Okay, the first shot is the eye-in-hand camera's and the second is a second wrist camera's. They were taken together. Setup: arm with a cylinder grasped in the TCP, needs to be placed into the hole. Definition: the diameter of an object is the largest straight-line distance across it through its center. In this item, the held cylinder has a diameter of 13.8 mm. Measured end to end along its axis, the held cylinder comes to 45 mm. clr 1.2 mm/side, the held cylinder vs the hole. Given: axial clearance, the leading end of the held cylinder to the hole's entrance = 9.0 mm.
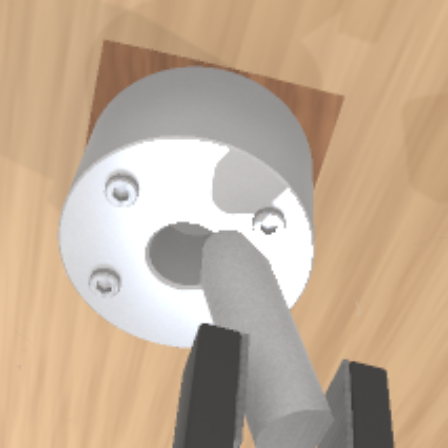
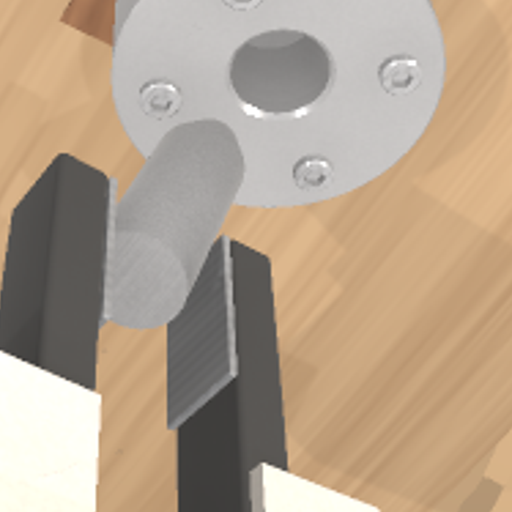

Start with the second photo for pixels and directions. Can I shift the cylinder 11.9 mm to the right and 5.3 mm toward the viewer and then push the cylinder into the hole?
No. Swing the cylinder's rear end 12° to the right and 17° away from the viewer, pivoting on its tip. Then make that move, and slide it straight in.
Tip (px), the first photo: (224, 244)
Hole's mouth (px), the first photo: (186, 257)
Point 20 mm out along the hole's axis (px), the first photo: (176, 318)
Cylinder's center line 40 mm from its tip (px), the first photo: (286, 411)
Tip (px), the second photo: (211, 144)
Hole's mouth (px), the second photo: (280, 75)
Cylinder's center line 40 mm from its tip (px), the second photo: (143, 262)
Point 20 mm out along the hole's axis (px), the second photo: (291, 155)
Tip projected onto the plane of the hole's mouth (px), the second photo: (209, 109)
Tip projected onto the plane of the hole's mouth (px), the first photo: (227, 219)
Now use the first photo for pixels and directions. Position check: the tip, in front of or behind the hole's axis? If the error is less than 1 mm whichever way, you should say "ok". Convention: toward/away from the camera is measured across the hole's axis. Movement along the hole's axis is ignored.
In front
